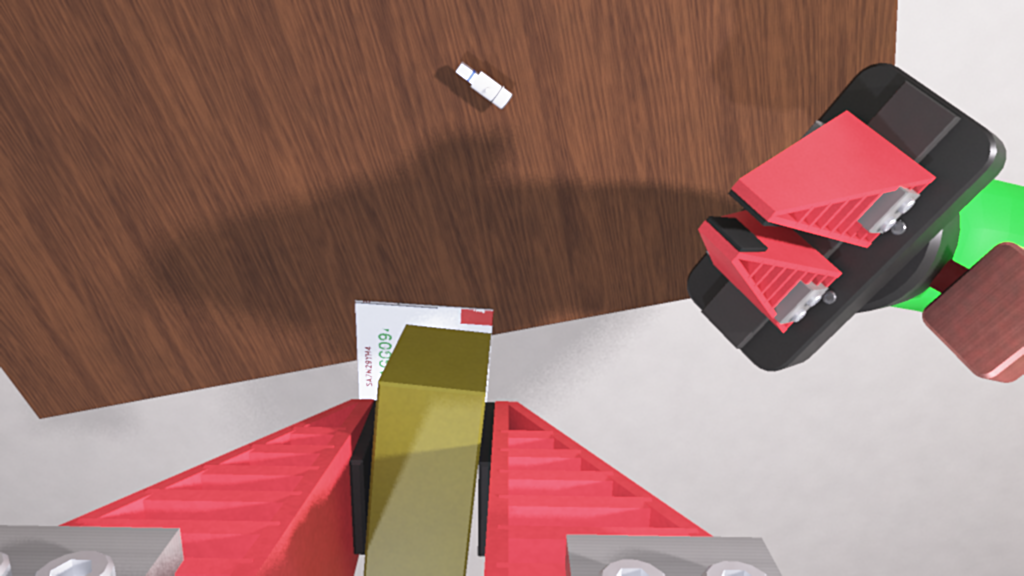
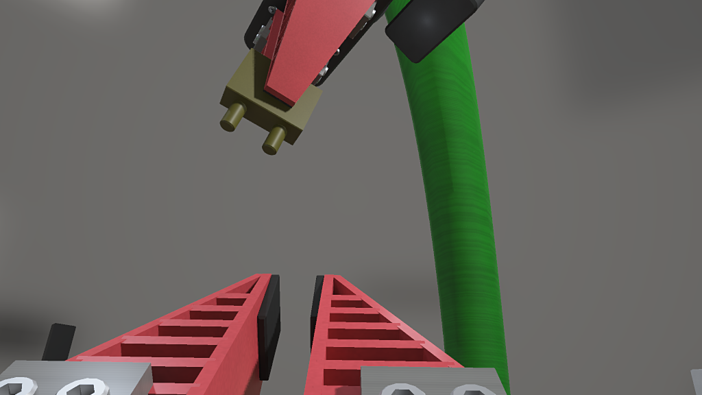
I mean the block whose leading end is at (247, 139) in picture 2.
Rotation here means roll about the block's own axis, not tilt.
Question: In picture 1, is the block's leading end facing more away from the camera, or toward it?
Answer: away
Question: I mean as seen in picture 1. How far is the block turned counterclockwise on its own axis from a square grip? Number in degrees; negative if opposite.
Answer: -5
